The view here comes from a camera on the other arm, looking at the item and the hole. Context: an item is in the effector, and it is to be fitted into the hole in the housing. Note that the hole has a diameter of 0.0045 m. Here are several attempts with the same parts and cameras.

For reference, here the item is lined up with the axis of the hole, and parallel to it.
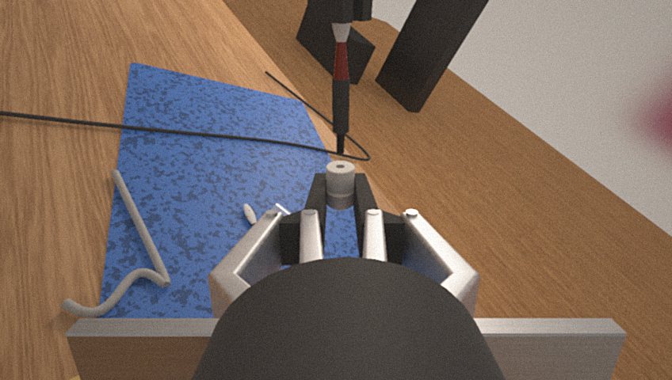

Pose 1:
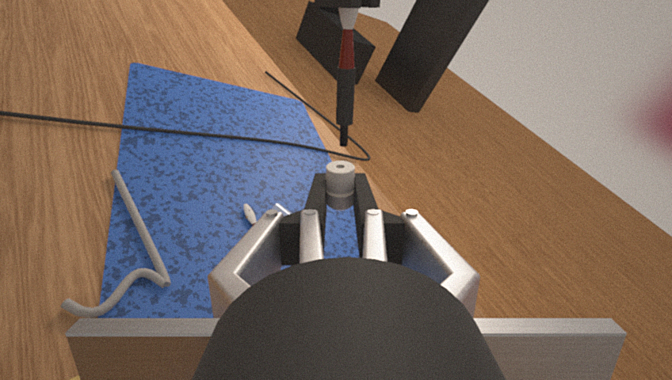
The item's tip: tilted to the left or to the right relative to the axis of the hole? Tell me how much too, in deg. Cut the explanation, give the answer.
left, 1 deg
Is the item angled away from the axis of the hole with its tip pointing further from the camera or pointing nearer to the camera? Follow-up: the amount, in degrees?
nearer, 1 deg
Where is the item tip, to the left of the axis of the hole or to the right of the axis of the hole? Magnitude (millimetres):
right, 1.5 mm
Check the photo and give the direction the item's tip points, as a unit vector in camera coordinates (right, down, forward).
[-0.03, 0.87, 0.49]

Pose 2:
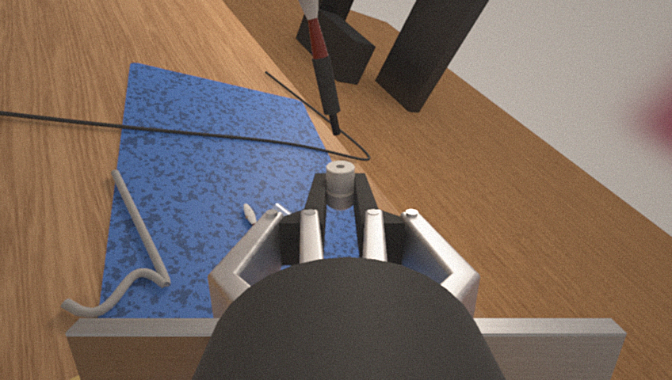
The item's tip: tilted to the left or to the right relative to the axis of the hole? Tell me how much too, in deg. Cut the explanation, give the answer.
right, 11 deg
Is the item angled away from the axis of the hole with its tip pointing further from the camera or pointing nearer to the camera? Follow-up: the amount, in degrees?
0 deg
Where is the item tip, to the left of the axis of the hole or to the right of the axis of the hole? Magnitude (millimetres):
left, 1.8 mm
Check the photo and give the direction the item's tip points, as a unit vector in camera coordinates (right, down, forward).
[0.20, 0.85, 0.49]

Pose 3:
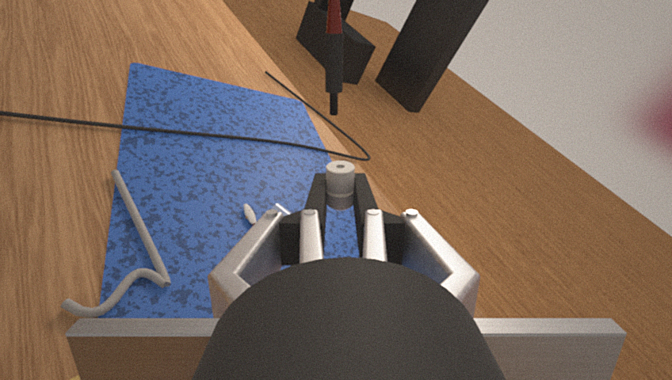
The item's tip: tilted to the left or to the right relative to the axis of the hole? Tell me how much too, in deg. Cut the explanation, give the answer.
0 deg
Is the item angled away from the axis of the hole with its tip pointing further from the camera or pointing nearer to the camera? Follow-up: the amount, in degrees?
0 deg
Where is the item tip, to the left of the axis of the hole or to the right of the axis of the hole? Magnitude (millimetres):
left, 3.3 mm
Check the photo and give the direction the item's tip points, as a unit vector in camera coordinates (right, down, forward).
[-0.01, 0.86, 0.50]

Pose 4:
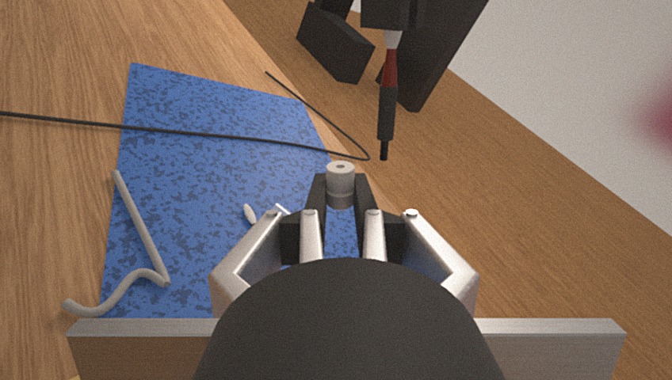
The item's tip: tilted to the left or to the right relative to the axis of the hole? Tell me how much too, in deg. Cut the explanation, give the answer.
0 deg
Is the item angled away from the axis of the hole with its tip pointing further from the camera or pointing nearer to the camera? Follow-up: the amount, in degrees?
0 deg
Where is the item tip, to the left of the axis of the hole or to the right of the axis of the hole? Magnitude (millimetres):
right, 21.8 mm
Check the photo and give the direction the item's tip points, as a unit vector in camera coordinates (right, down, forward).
[0.00, 0.87, 0.50]

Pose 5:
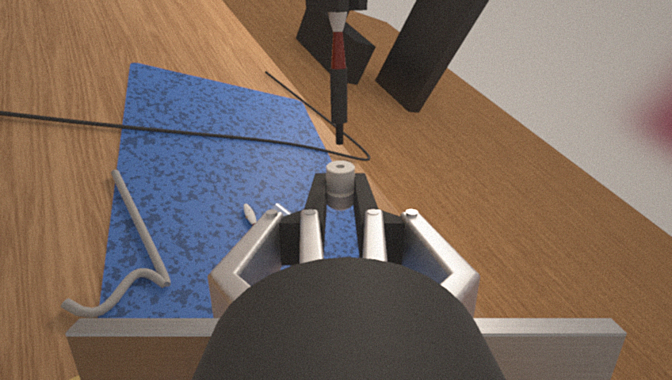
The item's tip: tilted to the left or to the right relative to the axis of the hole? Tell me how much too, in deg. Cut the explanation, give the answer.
right, 1 deg
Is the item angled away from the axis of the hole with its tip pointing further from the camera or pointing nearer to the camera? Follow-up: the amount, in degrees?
nearer, 5 deg
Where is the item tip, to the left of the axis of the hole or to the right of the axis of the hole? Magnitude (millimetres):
left, 0.4 mm
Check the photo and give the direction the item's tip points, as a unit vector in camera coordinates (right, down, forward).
[0.02, 0.90, 0.43]

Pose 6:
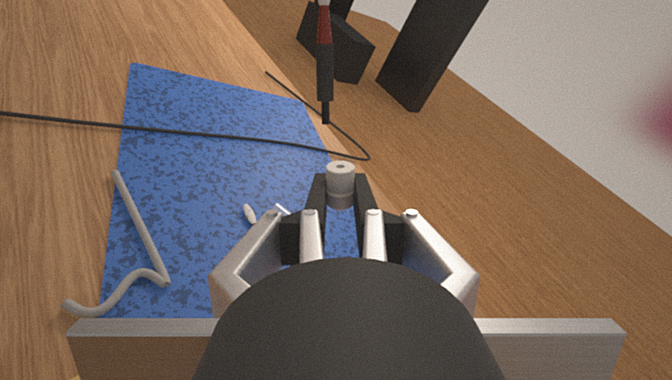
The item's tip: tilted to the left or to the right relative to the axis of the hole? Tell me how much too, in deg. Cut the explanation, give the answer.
0 deg
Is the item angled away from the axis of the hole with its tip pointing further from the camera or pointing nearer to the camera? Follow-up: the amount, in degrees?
nearer, 8 deg
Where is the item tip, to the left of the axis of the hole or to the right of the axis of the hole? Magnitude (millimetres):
left, 7.4 mm
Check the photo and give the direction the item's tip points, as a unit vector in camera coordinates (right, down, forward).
[0.00, 0.92, 0.38]

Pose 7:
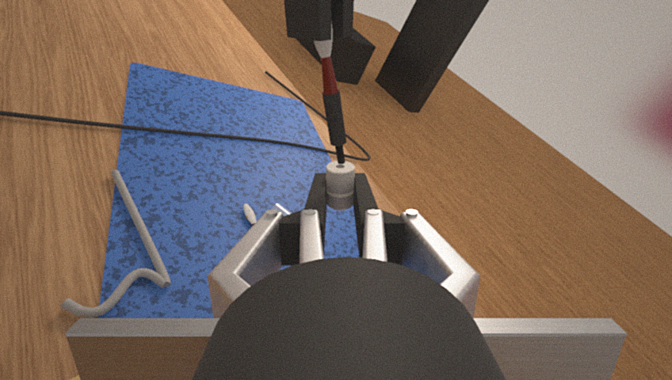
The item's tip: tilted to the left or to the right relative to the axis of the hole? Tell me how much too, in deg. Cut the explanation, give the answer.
right, 8 deg
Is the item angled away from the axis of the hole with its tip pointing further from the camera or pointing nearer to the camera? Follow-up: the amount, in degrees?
further, 3 deg
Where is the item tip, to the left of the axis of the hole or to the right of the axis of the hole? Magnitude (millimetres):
right, 0.6 mm
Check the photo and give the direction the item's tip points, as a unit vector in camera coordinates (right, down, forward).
[0.14, 0.83, 0.54]
